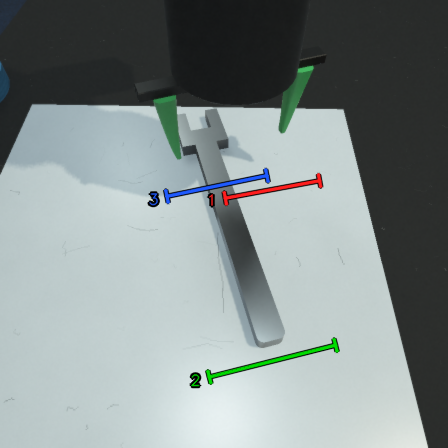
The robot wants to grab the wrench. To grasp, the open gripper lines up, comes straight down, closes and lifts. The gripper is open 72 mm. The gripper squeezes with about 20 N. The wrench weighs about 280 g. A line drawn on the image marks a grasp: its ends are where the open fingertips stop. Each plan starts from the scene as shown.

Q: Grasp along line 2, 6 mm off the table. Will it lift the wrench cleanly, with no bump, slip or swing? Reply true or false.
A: false

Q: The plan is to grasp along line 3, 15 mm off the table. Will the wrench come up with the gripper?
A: No.
